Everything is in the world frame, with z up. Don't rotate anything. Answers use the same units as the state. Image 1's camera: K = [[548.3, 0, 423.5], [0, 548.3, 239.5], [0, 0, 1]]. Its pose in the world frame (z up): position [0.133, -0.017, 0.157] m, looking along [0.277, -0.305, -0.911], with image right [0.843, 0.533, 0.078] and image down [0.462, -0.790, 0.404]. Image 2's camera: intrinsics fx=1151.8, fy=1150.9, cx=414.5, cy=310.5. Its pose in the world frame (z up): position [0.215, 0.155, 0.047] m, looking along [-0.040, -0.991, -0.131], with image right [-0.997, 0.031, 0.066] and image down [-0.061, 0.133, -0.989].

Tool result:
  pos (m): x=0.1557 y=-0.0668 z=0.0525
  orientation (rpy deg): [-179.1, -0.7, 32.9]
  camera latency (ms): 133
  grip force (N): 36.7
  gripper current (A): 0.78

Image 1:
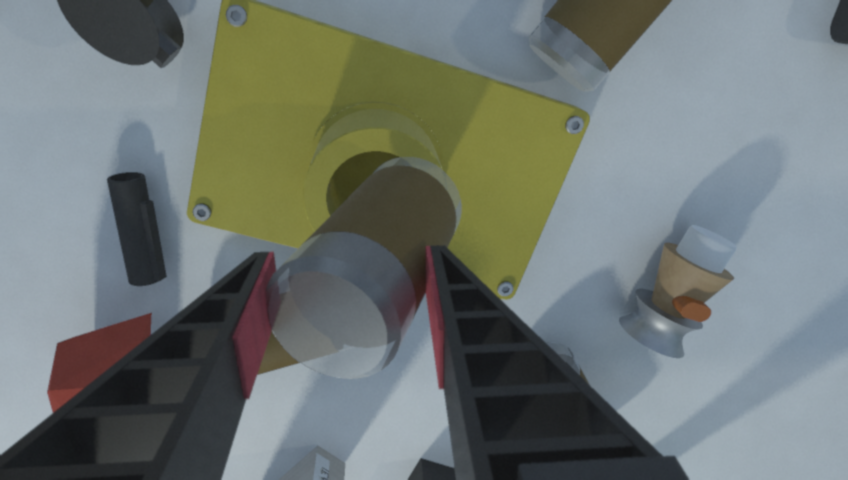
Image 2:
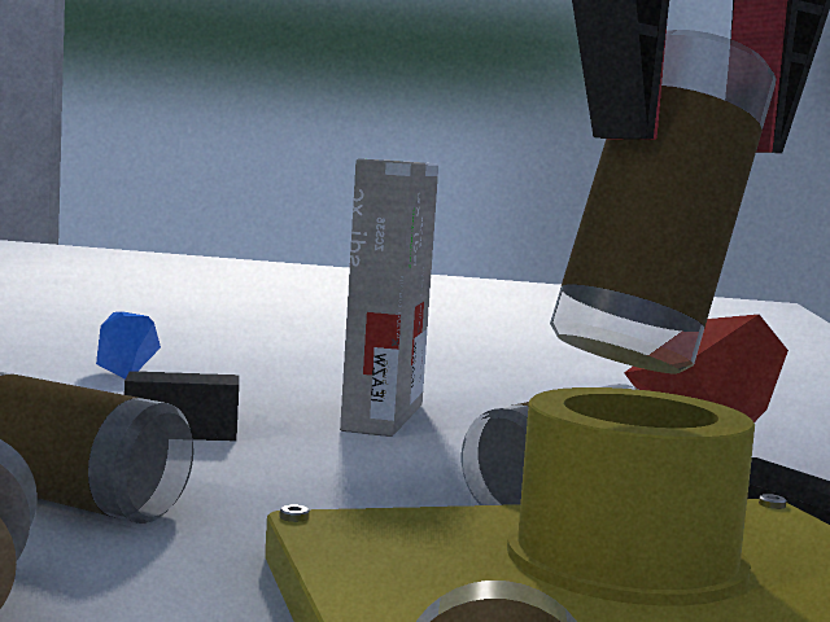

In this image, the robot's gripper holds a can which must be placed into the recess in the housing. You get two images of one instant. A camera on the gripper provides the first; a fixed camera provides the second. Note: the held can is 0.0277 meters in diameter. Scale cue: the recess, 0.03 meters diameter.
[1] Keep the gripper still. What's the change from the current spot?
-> x=0.0000 y=0.0000 z=0.0000
